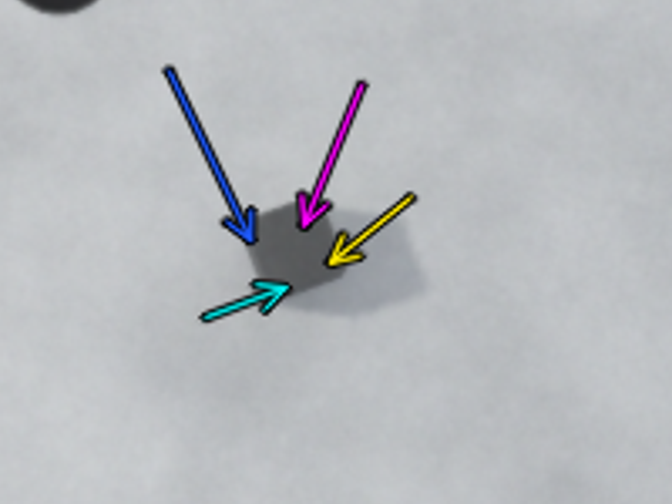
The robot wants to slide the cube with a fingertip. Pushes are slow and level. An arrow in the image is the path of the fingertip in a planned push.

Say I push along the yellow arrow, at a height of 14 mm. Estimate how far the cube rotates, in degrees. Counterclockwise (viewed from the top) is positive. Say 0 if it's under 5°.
-37
